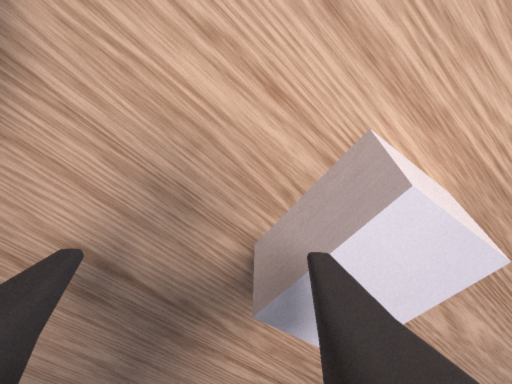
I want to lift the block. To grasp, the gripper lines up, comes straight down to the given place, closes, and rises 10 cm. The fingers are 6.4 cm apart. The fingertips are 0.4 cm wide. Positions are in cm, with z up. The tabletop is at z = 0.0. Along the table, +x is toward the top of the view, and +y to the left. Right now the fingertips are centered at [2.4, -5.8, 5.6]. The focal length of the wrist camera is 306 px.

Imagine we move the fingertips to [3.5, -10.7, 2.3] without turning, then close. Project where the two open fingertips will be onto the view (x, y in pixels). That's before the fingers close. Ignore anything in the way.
[258, 162] and [440, 164]

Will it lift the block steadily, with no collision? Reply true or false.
false

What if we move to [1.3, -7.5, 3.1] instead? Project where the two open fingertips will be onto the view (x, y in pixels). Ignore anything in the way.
[171, 226] and [343, 228]

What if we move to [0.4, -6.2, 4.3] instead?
[130, 266] and [309, 269]

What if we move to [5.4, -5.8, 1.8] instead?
[110, 104] and [301, 106]

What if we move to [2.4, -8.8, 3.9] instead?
[197, 215] and [392, 218]
